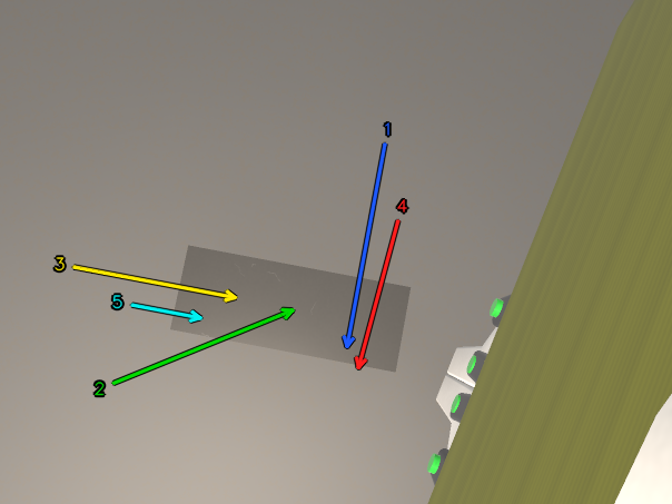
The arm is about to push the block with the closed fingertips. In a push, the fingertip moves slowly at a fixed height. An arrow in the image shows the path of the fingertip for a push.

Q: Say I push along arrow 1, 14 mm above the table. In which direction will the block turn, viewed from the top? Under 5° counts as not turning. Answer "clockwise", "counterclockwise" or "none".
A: clockwise
